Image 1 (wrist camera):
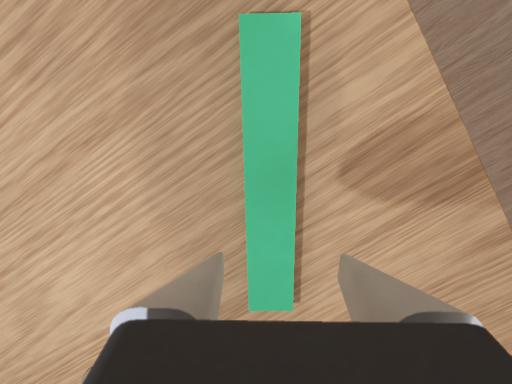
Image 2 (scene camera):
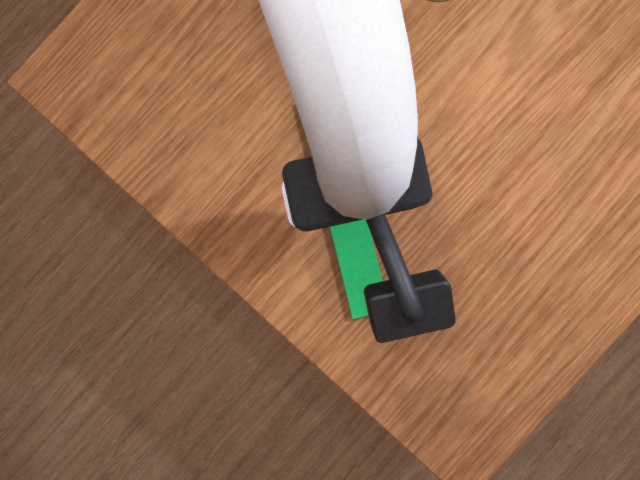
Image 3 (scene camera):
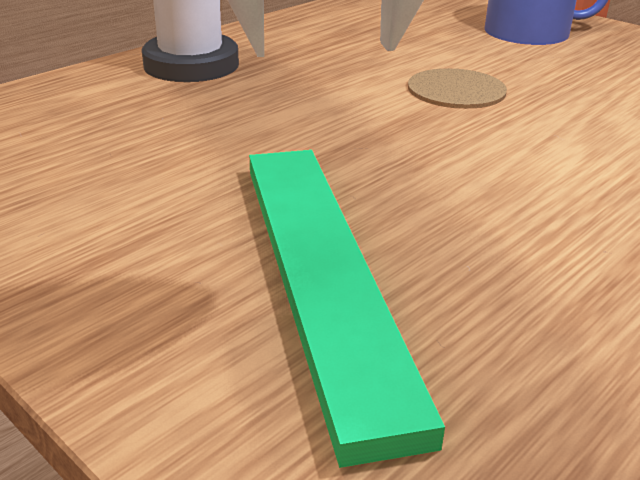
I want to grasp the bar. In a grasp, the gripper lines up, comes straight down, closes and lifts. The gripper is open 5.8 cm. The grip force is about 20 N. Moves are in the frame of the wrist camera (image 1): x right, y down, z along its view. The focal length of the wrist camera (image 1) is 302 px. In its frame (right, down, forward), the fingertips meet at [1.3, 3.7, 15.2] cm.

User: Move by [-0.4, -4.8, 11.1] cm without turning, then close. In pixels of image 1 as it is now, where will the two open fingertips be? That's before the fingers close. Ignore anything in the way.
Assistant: [232, 179] and [299, 180]

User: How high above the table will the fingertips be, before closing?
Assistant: 1.0 cm

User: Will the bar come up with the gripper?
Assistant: Yes

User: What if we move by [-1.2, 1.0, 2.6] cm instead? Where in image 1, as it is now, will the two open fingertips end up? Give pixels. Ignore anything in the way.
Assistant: [208, 272] and [306, 273]

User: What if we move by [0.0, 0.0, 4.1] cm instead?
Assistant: [229, 249] and [320, 251]

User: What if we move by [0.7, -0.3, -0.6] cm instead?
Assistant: [236, 262] and [356, 264]

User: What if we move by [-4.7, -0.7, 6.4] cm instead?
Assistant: [167, 234] and [248, 235]
